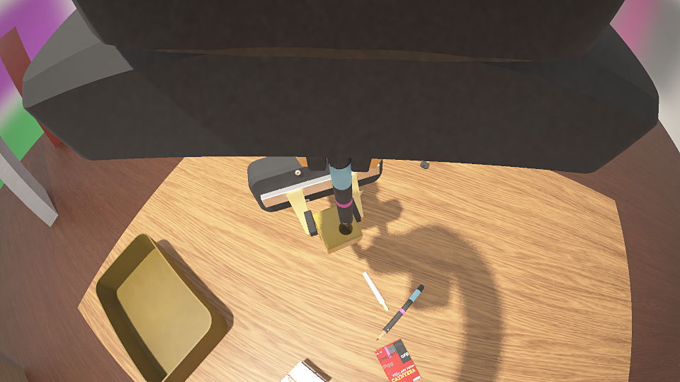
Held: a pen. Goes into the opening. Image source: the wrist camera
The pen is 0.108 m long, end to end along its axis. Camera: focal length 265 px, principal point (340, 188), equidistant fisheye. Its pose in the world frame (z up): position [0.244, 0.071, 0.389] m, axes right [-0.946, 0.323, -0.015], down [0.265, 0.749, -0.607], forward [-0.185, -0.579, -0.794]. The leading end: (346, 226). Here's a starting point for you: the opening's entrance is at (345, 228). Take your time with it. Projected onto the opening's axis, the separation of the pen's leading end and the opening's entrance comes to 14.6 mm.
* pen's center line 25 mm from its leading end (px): (345, 216)
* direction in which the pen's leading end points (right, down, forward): [0.05, 0.38, 0.92]
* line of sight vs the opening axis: 15°
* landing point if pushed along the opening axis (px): (346, 231)
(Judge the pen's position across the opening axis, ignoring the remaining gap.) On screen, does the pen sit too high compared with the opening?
No
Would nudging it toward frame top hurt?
No
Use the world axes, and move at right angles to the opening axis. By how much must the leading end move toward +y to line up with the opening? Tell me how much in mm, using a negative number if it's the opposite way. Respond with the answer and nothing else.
-2
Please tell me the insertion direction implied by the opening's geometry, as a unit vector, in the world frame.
[-0.05, -0.25, -0.97]
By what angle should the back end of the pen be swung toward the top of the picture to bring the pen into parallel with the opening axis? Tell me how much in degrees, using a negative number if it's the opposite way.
1
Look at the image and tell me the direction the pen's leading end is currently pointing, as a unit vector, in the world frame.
[-0.12, -0.23, -0.97]
